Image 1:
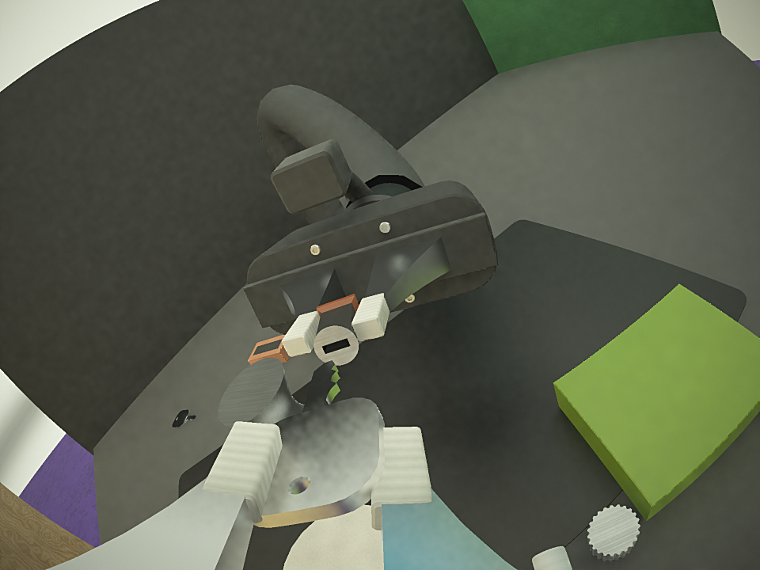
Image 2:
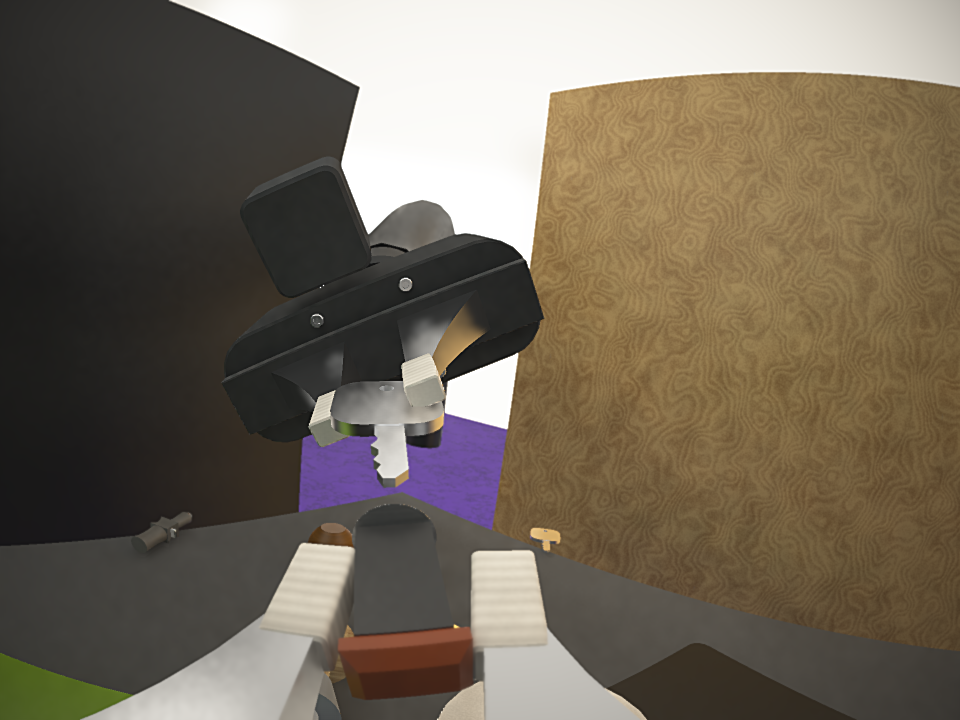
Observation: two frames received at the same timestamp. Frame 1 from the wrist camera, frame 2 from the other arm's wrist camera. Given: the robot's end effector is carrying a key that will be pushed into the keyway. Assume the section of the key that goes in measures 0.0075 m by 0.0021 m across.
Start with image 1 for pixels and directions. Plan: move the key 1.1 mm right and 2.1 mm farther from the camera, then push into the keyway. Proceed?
Not yet. Swing the key's tail end 2° right and 2° farther from the camera, pivoting on its tip. Twist it 2° clockwise, as seen from its tail end. Then make that move, and guide it straight in.

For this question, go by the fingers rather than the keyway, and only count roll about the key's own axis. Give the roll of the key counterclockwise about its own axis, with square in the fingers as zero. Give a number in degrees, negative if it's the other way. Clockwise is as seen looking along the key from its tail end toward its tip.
+22
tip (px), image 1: (329,364)
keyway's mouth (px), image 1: (336,346)
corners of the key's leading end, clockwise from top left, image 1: (324,362), (332,360), (335,366), (327,369)
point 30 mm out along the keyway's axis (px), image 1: (329,408)
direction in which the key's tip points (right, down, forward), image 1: [-0.02, -0.28, 0.96]
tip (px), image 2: (389,482)
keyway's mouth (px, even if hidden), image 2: (394,539)
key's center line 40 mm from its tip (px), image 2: (386,399)
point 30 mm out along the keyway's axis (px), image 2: (387,456)
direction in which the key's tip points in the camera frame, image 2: [0.19, 0.31, -0.93]
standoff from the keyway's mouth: 14.4 mm
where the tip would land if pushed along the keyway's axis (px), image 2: (392,527)
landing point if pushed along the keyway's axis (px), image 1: (333,339)

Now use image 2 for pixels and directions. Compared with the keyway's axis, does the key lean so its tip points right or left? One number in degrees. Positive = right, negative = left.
-1
